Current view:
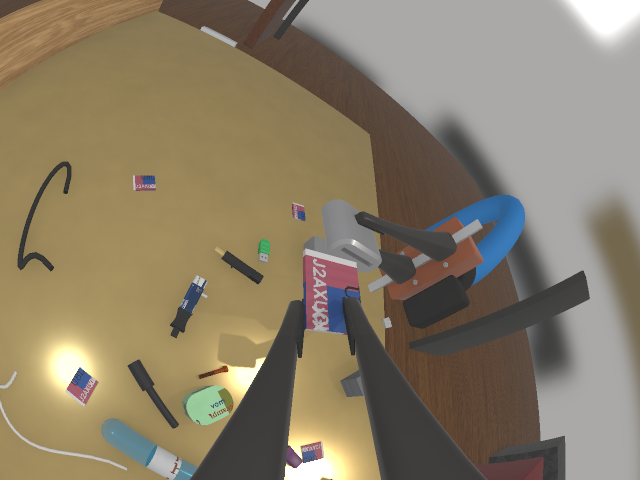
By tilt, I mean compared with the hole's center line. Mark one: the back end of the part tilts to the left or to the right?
left

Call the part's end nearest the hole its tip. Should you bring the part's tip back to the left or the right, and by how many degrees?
The left, 5°

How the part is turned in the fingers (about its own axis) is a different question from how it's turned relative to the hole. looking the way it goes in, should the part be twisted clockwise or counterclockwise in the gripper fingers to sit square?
counterclockwise

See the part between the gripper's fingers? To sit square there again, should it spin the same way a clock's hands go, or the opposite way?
It should spin the opposite way to a clock's hands, by 31°.

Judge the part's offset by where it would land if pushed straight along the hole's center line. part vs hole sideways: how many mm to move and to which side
11.9 mm, right

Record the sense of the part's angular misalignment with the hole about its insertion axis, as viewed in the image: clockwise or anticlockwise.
anticlockwise

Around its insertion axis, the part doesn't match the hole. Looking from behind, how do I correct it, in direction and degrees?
Clockwise by 16°

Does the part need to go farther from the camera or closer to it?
Farther from the camera, by 26.2 mm.

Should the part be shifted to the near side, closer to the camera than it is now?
No

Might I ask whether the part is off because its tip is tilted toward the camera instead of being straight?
Yes

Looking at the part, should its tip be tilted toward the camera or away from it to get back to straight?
away
